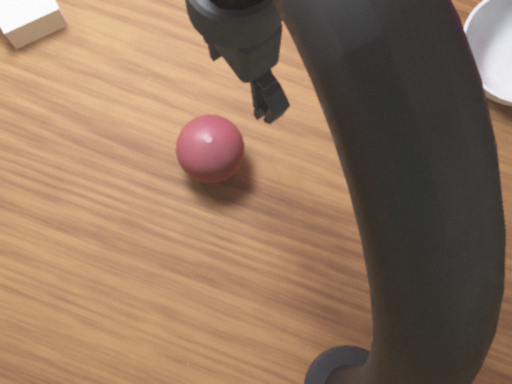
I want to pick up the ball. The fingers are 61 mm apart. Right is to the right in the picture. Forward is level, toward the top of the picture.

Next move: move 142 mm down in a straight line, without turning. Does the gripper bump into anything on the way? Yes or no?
No
